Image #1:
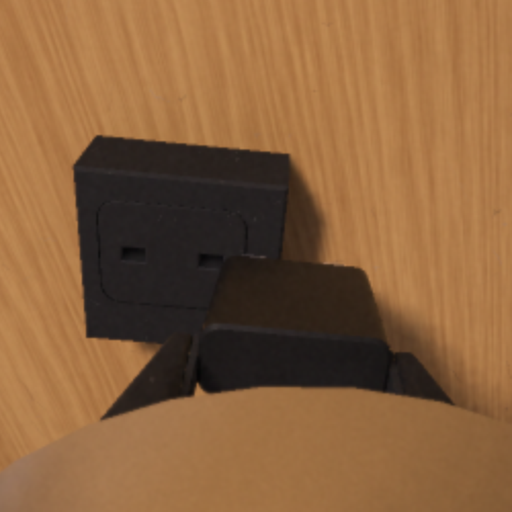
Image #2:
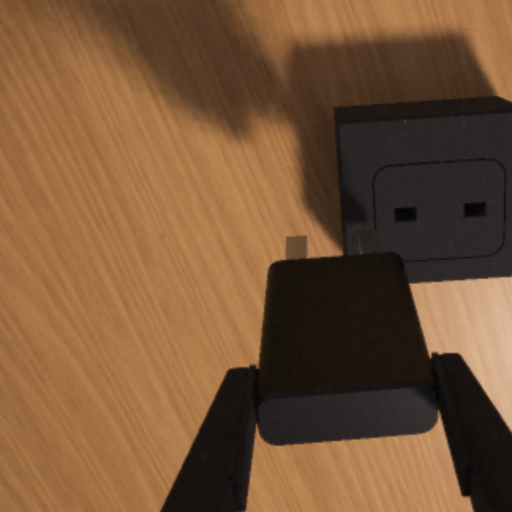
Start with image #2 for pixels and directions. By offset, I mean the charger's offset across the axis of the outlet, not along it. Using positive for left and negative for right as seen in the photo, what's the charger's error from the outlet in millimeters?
+34 mm
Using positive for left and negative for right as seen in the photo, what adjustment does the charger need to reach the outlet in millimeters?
-34 mm
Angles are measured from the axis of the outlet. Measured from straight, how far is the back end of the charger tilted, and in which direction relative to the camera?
11°, away from the camera
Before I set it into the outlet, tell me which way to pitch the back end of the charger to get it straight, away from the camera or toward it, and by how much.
Toward the camera by 11°
